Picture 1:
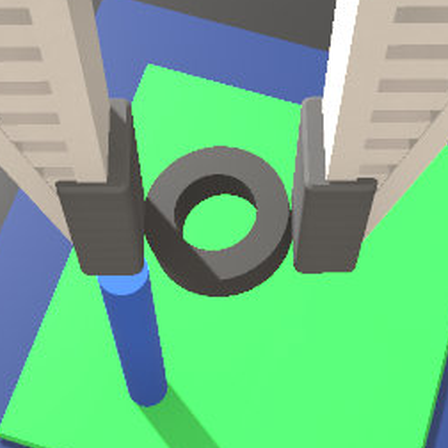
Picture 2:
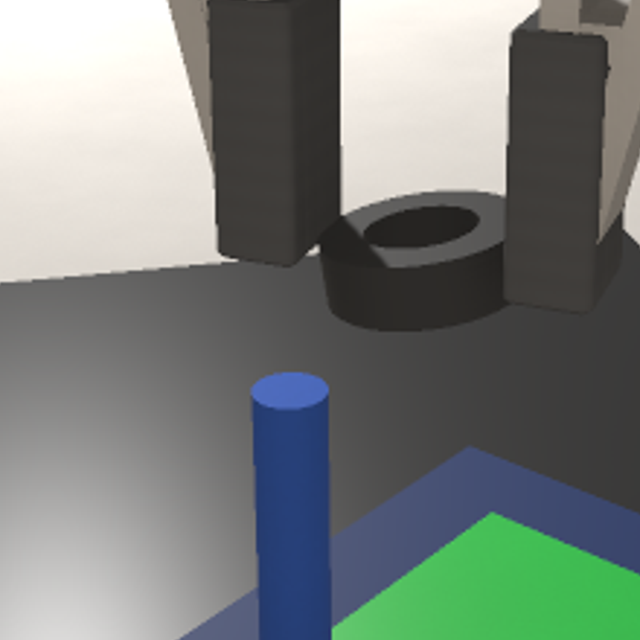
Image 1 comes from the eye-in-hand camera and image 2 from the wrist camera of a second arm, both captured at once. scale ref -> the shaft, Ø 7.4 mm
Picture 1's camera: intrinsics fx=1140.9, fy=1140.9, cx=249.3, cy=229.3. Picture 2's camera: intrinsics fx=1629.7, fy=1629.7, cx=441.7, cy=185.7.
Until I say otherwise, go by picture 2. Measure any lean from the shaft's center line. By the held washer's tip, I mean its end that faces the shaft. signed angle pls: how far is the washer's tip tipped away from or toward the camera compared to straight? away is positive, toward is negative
-3°

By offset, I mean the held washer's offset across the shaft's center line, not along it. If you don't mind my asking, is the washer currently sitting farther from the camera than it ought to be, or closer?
closer

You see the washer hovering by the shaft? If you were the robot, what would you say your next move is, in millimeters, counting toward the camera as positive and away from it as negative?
-5.4 mm

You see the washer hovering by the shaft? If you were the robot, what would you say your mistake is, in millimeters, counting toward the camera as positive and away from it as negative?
+5.4 mm

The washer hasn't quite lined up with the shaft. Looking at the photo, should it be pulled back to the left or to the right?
It should be pulled back to the left.

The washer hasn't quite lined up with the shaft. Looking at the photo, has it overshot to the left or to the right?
It has overshot to the right.

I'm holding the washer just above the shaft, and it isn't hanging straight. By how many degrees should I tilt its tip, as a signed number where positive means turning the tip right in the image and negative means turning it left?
-8°

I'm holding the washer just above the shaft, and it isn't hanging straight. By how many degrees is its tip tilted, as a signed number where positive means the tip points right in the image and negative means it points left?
8°
